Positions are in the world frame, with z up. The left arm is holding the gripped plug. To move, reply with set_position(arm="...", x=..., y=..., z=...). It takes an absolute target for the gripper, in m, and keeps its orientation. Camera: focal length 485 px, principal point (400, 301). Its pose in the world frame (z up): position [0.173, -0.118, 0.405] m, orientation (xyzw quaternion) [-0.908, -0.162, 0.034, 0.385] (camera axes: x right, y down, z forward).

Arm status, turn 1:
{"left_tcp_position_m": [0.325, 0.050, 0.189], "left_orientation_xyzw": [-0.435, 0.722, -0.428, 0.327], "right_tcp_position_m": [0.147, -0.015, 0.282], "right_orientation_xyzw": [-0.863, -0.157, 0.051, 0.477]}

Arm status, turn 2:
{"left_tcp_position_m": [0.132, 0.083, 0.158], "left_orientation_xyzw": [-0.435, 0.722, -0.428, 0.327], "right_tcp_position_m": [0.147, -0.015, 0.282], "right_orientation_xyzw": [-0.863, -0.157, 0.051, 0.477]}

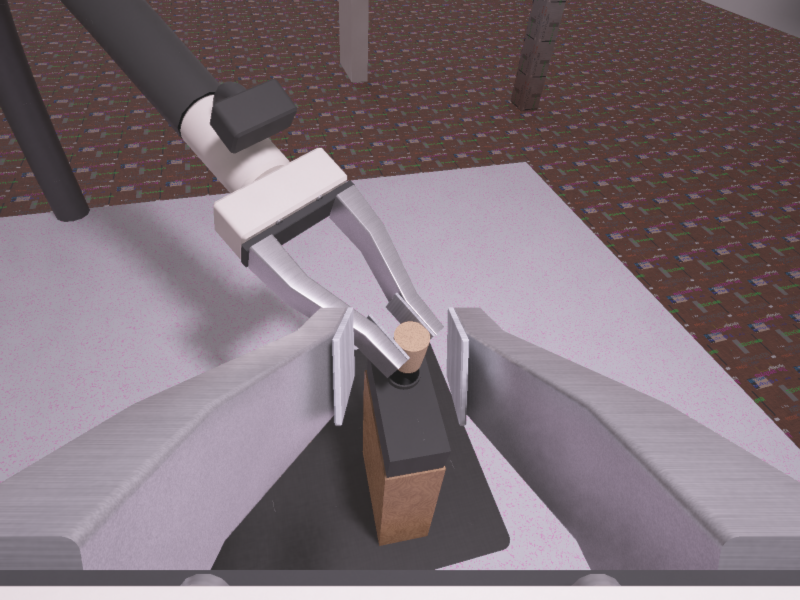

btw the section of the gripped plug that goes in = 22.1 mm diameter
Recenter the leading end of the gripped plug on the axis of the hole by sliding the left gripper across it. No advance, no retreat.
set_position(arm="left", x=0.131, y=0.081, z=0.158)
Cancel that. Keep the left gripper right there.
set_position(arm="left", x=0.132, y=0.083, z=0.158)
